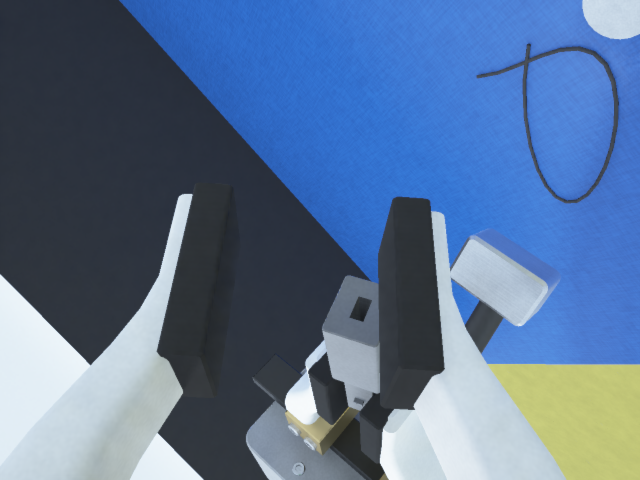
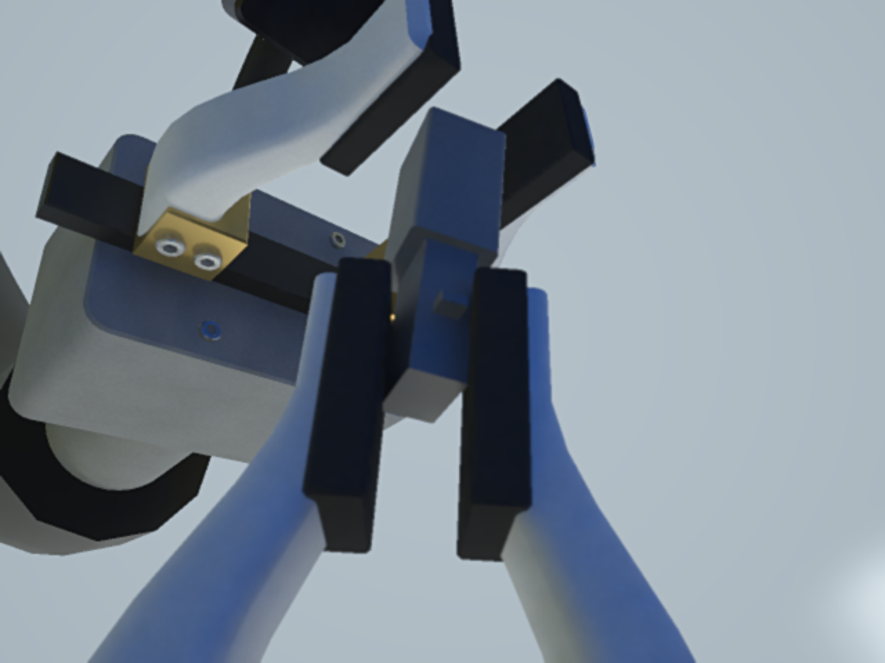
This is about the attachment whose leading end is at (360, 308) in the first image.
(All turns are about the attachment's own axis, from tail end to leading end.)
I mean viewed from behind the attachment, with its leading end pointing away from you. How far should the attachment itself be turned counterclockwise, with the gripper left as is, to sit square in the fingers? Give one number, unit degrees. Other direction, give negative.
+18
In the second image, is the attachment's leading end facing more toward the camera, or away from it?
Away
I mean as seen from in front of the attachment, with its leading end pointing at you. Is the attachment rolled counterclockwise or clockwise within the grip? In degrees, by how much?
Counterclockwise, 18°
